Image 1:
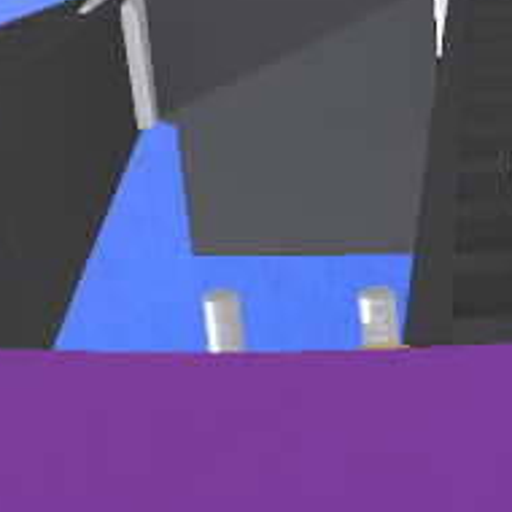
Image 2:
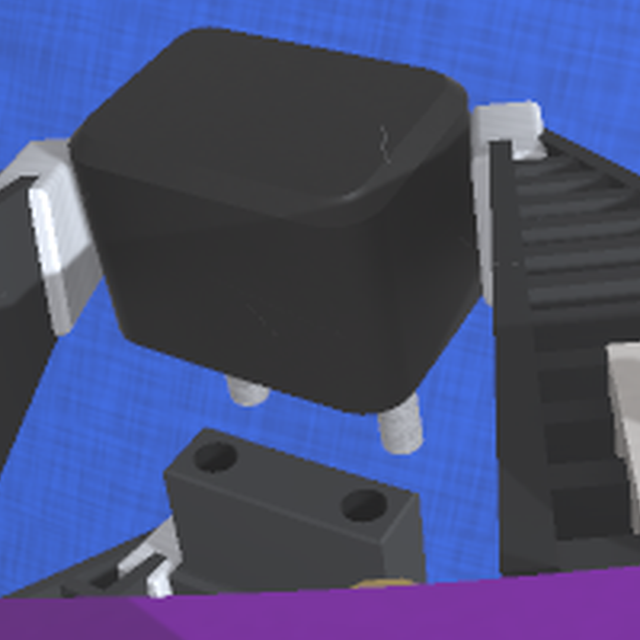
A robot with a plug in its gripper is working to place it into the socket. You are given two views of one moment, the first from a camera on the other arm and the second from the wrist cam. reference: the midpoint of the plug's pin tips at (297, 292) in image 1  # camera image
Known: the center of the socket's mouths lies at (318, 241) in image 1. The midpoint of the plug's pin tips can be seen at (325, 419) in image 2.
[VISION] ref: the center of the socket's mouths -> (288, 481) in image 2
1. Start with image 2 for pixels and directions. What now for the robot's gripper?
Tilt the plug's rear end 3° right and 4° away from the camera, pivoting on its leading end. Move the plug 5 mm left. Then guide it straight in.

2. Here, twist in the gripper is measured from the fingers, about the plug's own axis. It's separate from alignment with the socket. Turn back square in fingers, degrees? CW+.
-27°

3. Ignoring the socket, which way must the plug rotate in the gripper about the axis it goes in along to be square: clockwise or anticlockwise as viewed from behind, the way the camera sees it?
anticlockwise
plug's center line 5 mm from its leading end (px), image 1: (301, 330)
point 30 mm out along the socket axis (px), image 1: (343, 458)
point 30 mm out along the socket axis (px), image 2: (255, 259)
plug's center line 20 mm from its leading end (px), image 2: (296, 278)
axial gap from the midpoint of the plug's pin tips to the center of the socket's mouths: 8 mm
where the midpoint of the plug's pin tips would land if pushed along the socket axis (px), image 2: (332, 473)
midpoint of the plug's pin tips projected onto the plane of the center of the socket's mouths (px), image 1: (290, 231)
